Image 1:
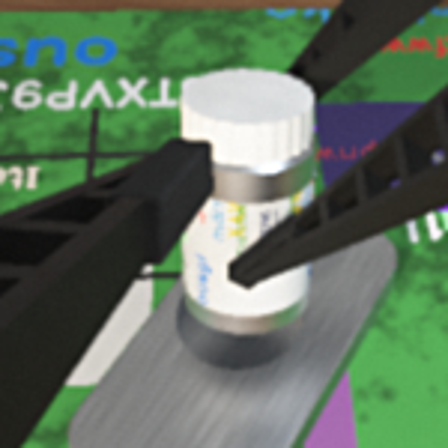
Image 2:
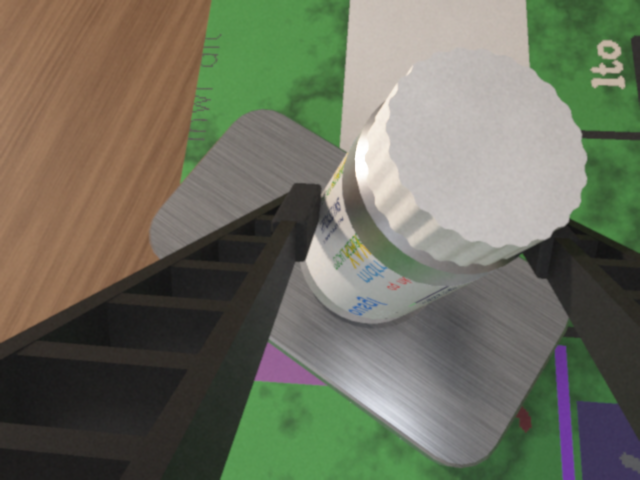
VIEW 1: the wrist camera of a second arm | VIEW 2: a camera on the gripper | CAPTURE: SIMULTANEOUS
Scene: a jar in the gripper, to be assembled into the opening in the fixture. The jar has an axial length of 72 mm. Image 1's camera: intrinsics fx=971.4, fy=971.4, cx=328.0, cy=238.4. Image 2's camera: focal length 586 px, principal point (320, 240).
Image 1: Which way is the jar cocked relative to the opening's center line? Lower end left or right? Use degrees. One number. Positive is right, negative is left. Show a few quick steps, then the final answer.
Lower end at (246, 299)
50 mm back along its center line: (247, 164)
If it were straight, that would be at (245, 194)
The difference has a component of 3.6 px right
At about 3.46 px/mm, that's 3.6 / 3.46 = 1.0 mm
Its back end leans asin(1.0 / 50) = 1° that way, so its lower end points left
Answer: -1
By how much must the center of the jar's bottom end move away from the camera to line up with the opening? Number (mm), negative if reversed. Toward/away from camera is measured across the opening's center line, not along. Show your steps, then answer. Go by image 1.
Image 1: lower end at (246, 299), opening at (238, 316)
Image 2: lower end at (365, 255), opening at (372, 260)
Let g be the gap along the axis, d the offset away from image 1's camera, and s the offset to the right in image 1
s ≈ 2.7 mm
In image 1 it looks 5.4 mm out along the axis: 0.58 g + 0.81 d - 0.01 s = 5.4
In image 2 it looks -2.2 mm across the axis (right is positive): 1.0 d + 0.02 s = -2.2
Solving: g = 12.5 mm, d = -2.3 mm
Answer: 2.3
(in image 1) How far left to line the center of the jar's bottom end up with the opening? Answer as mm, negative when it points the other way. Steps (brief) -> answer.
Lower end at (246, 299), opening at (238, 316)
Gap along the axis ≈ 12.3 mm
Pushed straight in, it lands at (247, 321)
Its miss has a component of 8.1 px right
Scale that way ≈ 3.01 px/mm
Offset = 8.1 / 3.01 = 2.7 mm
Answer: 2.7
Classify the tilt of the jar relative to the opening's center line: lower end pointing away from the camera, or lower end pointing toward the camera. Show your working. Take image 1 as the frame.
If it were straight, the jar would be seen about 37° from end-on
It's seen about 53° from end-on
Its back end leans 53 - 37 = 16° away from the camera, so its lower end points toward the camera
Answer: Toward
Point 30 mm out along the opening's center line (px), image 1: (237, 260)
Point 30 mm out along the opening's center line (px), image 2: (375, 224)
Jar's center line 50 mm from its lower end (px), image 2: (437, 190)
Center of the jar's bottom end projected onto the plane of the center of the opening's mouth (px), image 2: (364, 268)
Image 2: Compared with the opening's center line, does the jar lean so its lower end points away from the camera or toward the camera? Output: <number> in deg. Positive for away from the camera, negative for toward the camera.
1
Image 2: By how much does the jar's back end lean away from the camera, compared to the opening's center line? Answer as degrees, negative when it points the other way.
-1
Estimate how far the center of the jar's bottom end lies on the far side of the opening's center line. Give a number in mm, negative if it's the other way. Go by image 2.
-2.7
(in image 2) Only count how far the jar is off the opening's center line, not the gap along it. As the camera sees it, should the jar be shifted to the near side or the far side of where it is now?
the far side
